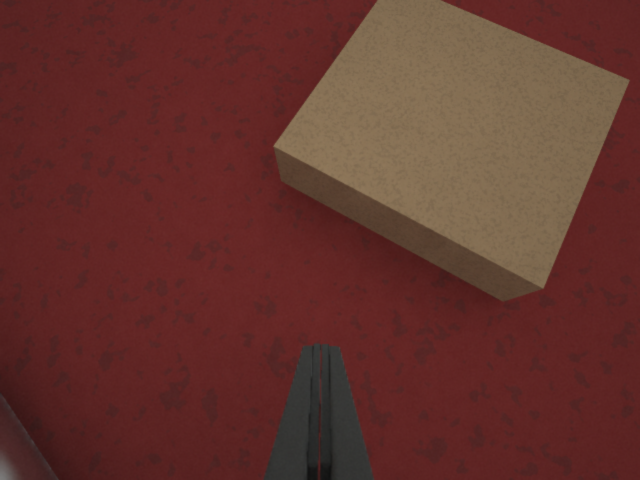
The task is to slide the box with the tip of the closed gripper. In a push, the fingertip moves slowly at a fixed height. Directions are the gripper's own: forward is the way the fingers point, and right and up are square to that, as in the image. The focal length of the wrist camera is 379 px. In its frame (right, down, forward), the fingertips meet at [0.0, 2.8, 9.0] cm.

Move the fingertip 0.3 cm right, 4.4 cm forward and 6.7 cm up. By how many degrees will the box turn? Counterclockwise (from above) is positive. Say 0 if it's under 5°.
-35

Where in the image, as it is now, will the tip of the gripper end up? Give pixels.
[336, 80]

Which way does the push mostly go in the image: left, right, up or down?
up

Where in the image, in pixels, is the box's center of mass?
[445, 133]

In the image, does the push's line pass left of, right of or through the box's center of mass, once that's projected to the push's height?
Left of it
